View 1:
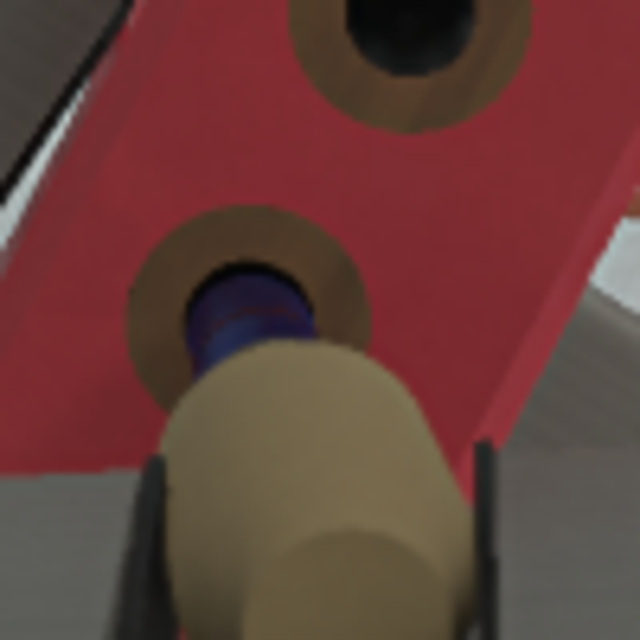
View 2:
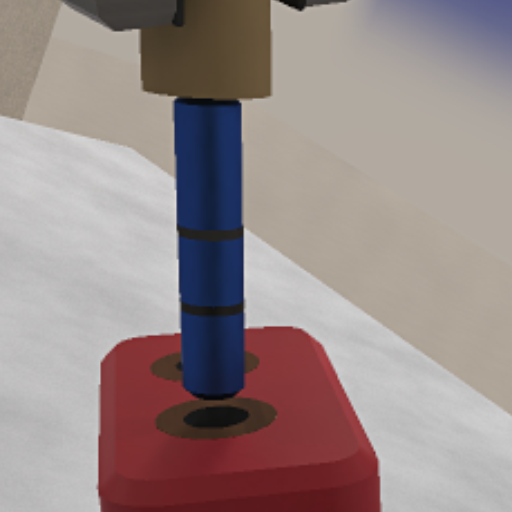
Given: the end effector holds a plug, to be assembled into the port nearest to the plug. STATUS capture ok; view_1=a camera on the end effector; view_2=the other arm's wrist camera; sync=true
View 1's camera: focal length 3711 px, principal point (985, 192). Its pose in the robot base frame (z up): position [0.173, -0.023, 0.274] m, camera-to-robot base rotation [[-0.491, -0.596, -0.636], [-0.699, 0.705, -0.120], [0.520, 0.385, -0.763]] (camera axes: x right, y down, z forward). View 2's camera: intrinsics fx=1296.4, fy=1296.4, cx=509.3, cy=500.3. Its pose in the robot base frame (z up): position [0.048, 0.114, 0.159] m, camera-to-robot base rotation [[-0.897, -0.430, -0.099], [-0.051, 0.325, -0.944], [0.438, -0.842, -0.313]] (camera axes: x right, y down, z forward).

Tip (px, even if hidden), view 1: (248, 332)
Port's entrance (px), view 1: (248, 323)
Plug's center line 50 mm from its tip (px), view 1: (338, 603)
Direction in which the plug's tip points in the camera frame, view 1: [-0.26, -0.17, 0.95]
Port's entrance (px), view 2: (216, 417)
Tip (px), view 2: (214, 393)
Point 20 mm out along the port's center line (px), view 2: (198, 226)
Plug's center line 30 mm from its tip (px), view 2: (207, 92)
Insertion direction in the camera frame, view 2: [0.00, 0.91, 0.41]
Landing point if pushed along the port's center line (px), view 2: (216, 417)
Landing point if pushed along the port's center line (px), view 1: (248, 323)
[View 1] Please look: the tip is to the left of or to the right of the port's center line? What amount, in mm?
0 mm
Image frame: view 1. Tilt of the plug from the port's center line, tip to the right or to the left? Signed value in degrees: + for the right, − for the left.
-4
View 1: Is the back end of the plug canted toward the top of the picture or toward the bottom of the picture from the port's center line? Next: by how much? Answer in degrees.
Down, 1°
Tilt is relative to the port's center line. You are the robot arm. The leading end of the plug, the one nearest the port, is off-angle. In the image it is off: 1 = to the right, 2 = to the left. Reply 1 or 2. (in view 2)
2
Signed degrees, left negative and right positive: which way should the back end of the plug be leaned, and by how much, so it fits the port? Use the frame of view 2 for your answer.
-4°
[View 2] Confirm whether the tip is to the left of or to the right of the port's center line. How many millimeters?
0 mm
